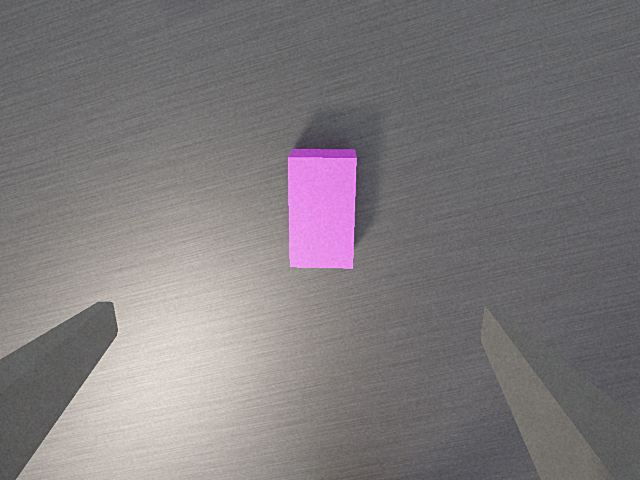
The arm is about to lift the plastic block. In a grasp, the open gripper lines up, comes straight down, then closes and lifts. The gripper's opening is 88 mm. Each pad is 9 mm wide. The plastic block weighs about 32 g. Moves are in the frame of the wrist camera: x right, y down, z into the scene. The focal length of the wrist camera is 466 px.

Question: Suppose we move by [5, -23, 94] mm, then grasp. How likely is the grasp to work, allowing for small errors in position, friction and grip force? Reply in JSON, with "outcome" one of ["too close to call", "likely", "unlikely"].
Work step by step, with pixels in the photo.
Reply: Open fingertips: [219, 231] and [418, 232]
Their height above the table: 33 mm
Way in: clear.
Between the pads: nothing. They close 11 mm short of it.
Answer: {"outcome": "unlikely"}
